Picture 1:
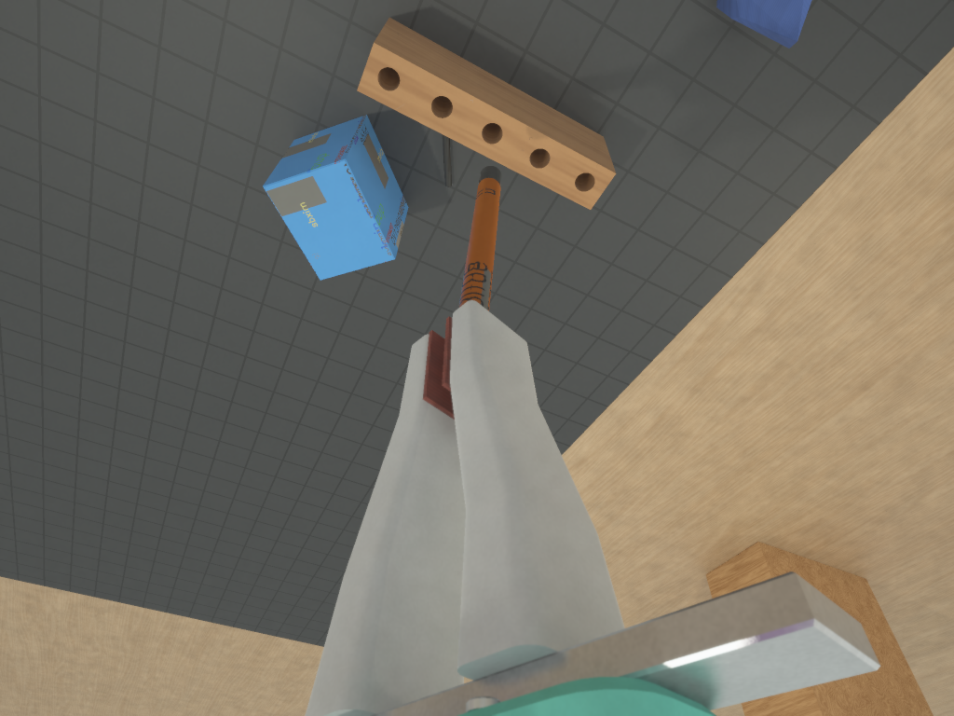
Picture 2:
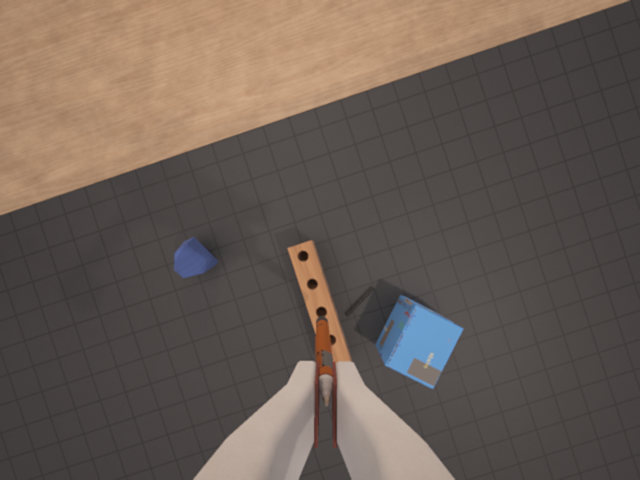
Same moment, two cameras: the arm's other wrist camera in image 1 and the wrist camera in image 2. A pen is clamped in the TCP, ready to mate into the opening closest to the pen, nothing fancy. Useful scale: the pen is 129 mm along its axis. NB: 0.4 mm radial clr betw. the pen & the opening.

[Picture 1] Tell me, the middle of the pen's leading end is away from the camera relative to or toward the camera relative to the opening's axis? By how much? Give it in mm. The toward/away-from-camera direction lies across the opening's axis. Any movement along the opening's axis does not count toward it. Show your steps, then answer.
Leading end at (490, 175), opening at (492, 133)
Gap along the axis ≈ 43.3 mm
Pushed straight in, it lands at (492, 136)
Its miss has a component of 3.3 px away from the camera
Scale that way ≈ 2.06 px/mm
Offset = 3.3 / 2.06 = 1.6 mm
So: 1.6 mm away

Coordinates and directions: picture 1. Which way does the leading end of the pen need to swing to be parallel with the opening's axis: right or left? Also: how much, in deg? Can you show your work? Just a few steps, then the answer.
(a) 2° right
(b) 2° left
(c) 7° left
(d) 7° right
Leading end at (490, 175)
50 mm back along its center line: (483, 233)
If it were straight, that would be at (489, 234)
The difference has a component of 5.7 px left
At about 2.72 px/mm, that's 5.7 / 2.72 = 2.1 mm
Its back end leans asin(2.1 / 50) = 2° that way, so its leading end points right
So: b
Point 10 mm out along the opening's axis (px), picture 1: (491, 141)
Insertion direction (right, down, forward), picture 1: [0.03, -0.67, 0.74]
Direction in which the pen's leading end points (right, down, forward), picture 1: [0.07, -0.67, 0.74]
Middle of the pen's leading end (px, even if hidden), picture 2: (322, 321)
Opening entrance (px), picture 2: (321, 312)
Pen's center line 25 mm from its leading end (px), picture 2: (322, 331)
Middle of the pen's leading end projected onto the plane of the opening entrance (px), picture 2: (322, 310)

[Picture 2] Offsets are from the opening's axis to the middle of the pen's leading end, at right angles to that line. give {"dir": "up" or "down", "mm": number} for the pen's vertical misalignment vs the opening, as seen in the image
{"dir": "up", "mm": 1.1}

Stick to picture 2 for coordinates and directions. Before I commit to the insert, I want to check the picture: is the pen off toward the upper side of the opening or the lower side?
It's off toward the upper side in the picture.

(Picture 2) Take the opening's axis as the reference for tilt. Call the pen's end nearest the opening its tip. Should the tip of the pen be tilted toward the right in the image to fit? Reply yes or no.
yes

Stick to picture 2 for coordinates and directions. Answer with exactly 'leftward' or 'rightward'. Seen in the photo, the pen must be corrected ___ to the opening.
leftward

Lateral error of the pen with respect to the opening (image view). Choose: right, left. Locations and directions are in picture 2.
Right
